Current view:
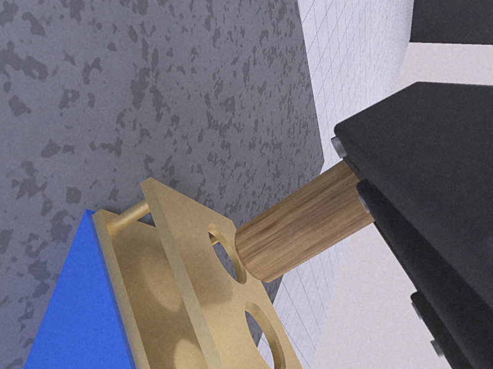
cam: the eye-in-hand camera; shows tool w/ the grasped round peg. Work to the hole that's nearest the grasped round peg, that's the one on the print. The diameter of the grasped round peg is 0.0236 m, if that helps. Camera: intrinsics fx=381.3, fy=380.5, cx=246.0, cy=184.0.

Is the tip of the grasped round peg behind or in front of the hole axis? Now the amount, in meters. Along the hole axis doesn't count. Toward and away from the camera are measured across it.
In front, 0.0094 m

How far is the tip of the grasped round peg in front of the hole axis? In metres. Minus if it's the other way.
+0.0094

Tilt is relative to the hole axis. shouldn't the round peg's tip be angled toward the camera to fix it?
yes

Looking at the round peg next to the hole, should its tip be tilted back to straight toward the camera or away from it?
Its tip should be tilted back toward the camera.
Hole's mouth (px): (228, 253)
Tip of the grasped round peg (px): (250, 256)
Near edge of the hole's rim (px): (219, 257)
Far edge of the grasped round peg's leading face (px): (258, 251)
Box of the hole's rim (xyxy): [210, 226, 245, 281]
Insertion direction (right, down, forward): [-0.84, 0.52, 0.16]
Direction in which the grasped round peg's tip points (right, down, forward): [-0.78, 0.54, 0.31]
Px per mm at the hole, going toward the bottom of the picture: 2.4
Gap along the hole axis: 0.0100 m
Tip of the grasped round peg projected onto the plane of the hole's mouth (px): (229, 269)
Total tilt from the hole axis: 9 deg
